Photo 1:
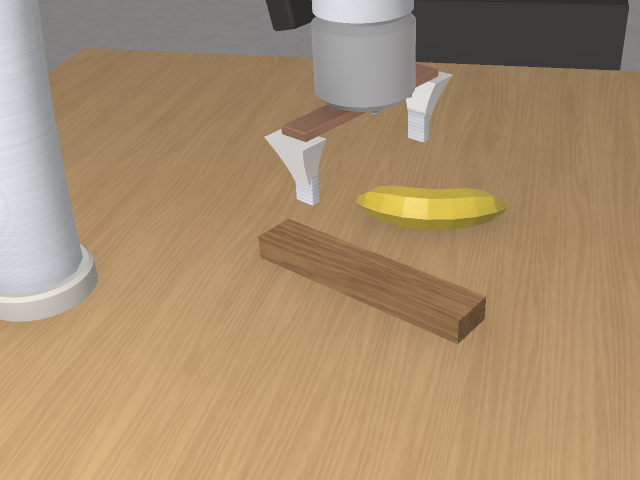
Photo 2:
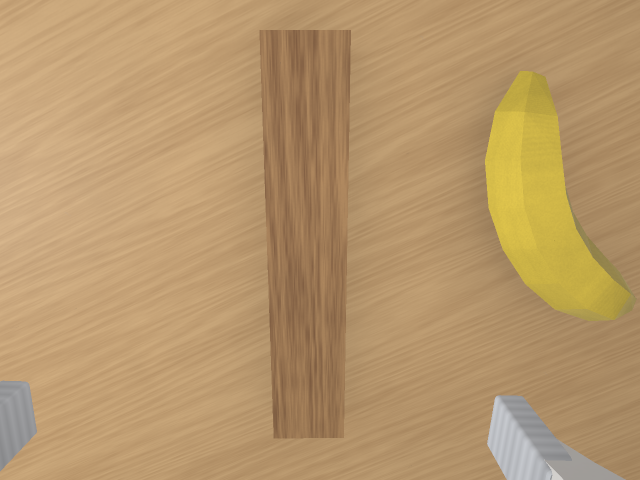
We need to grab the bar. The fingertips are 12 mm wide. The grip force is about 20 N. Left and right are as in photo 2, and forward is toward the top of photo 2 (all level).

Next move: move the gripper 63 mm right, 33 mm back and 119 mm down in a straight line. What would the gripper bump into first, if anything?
The bar
